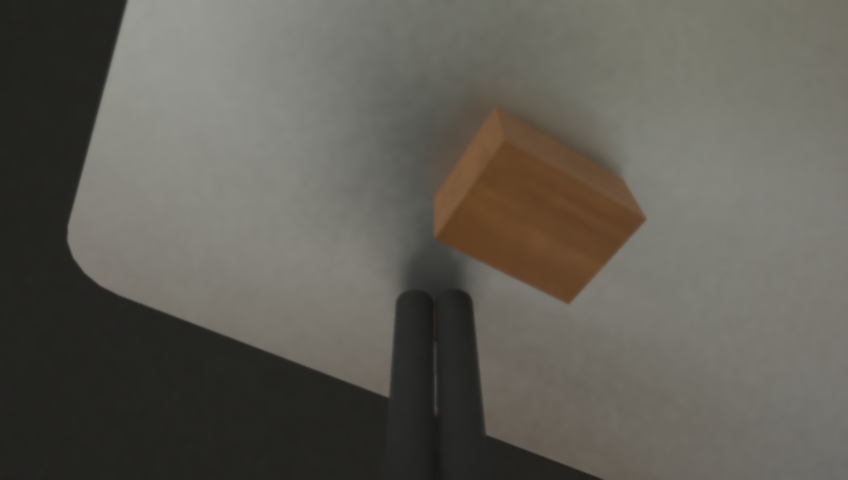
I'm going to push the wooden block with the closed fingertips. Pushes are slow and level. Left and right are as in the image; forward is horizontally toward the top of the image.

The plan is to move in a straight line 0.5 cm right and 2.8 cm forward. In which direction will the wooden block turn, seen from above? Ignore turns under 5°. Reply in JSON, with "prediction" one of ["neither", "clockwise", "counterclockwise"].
{"prediction": "clockwise"}

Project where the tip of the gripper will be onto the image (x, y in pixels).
[463, 206]

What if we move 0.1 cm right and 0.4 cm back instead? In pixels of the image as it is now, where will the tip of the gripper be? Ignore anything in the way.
[436, 333]

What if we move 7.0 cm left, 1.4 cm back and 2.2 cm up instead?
[79, 443]
